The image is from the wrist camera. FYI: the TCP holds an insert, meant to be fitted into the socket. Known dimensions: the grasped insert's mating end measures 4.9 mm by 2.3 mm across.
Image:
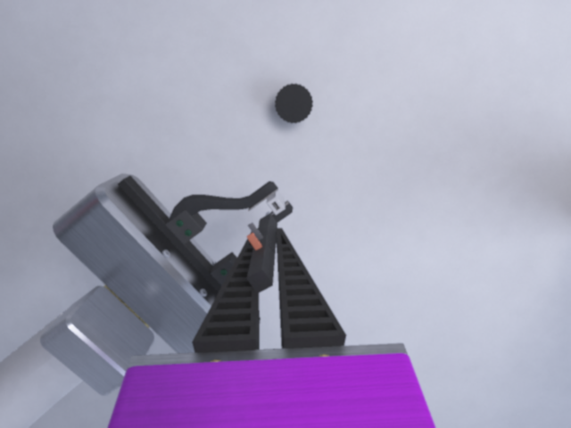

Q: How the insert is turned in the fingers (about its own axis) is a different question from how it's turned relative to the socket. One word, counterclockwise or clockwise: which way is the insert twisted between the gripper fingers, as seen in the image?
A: counterclockwise
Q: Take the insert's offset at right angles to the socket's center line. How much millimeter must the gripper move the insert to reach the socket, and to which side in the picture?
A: 3.3 mm to the right
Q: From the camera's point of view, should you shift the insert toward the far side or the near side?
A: The near side
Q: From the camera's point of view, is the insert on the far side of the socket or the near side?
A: The far side
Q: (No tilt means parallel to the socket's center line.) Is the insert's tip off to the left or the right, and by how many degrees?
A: The right, 2°
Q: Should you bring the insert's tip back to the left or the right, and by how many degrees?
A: The left, 2°
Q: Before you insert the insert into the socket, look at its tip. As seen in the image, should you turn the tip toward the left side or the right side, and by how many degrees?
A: The left side, 2 degrees
